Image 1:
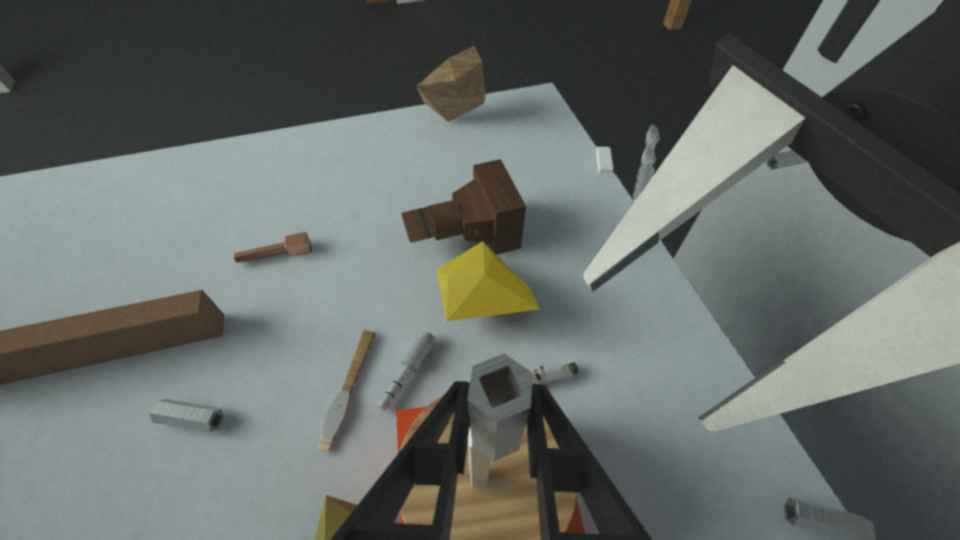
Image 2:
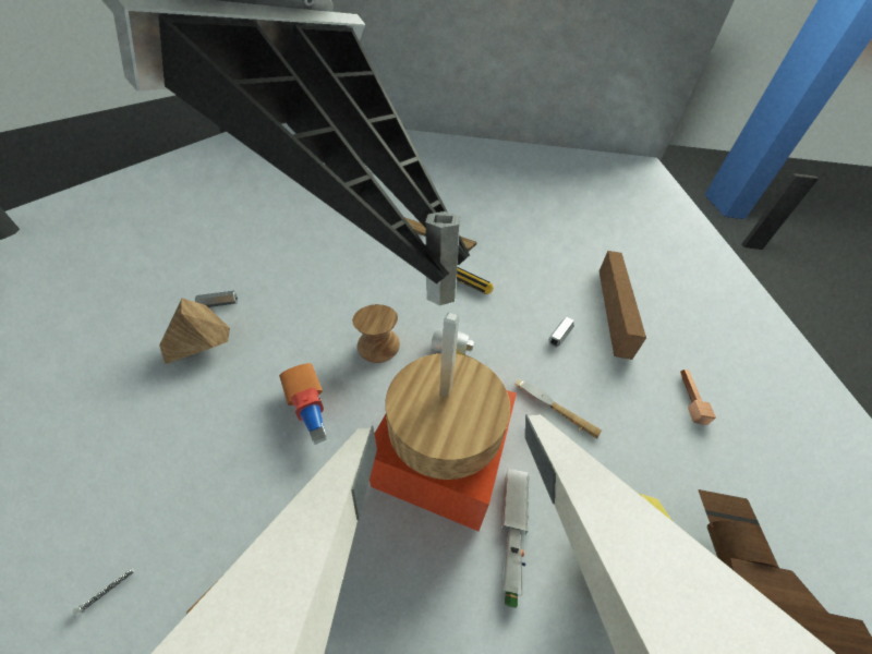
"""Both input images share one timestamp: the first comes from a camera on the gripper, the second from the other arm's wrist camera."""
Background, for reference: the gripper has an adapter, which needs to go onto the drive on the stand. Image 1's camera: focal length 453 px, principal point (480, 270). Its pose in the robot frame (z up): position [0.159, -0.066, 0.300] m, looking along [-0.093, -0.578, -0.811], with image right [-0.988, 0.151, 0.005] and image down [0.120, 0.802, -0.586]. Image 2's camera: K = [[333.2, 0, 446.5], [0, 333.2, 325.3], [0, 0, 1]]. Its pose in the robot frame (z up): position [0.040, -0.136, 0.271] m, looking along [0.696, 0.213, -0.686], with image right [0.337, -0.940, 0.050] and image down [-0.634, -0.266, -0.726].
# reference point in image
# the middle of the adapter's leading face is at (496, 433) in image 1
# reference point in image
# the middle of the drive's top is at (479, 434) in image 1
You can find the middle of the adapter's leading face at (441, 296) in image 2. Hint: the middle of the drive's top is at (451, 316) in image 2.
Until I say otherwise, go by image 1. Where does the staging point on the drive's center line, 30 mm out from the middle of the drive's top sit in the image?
(479, 397)

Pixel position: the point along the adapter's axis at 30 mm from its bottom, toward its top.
(499, 395)

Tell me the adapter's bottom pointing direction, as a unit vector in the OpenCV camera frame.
[0.01, 0.56, 0.83]

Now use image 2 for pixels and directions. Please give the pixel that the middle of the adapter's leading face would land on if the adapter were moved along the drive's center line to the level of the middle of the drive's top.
(440, 319)

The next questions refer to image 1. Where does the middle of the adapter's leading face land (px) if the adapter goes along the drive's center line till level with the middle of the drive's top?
(495, 447)

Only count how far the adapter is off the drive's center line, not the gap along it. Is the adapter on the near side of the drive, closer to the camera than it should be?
Yes

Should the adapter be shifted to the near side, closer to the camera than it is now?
No

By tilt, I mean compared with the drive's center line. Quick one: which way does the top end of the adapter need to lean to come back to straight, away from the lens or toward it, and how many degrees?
Away from the lens, 2°

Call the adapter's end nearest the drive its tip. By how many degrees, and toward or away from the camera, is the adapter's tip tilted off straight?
2 degrees, away from the camera.

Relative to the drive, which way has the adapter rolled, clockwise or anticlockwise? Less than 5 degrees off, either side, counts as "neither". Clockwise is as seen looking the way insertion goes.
anticlockwise

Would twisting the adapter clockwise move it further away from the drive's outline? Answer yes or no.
No

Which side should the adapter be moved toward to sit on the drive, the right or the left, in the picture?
left
